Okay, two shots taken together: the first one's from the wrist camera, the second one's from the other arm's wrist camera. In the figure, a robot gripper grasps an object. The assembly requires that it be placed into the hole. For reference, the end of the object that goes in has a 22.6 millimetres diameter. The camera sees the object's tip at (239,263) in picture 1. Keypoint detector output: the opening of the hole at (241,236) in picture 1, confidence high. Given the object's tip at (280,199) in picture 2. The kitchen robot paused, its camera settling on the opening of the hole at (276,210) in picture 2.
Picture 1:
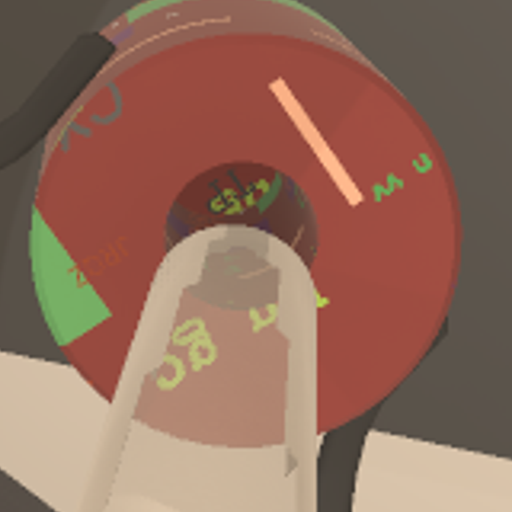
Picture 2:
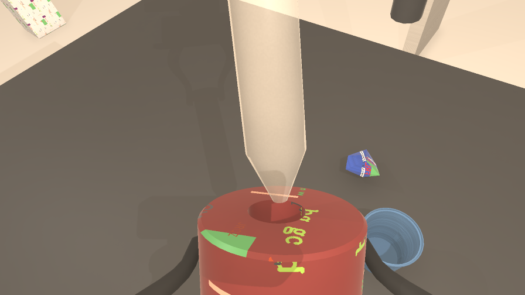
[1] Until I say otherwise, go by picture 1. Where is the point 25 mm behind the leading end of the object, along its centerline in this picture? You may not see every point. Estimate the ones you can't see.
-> (231,315)
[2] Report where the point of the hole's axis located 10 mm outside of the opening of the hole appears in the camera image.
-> (246,254)
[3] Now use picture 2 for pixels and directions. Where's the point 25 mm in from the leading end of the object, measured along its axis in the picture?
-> (274,138)
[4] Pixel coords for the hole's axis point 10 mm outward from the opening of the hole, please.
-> (276,186)
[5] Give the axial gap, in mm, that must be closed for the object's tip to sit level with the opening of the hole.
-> 6 mm
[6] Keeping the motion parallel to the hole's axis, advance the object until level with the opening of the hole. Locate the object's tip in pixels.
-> (279,213)
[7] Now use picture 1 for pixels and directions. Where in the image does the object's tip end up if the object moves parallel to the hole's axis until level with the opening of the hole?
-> (237,253)
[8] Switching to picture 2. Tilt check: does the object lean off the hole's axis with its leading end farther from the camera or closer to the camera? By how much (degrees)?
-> 5 degrees farther
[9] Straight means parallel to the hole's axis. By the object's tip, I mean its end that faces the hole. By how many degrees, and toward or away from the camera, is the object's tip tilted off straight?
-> 5 degrees, away from the camera.
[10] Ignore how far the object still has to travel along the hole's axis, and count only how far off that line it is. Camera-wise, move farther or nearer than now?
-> Farther
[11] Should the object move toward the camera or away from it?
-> away
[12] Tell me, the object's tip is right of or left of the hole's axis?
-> Right
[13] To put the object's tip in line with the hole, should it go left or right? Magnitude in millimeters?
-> 1 mm left
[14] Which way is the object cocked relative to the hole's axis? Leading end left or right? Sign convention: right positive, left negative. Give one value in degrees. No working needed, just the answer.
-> +5
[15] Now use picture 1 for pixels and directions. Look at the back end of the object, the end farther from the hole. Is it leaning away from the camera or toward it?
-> Toward it
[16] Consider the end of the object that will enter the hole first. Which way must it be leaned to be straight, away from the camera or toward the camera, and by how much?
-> Toward the camera, 2°
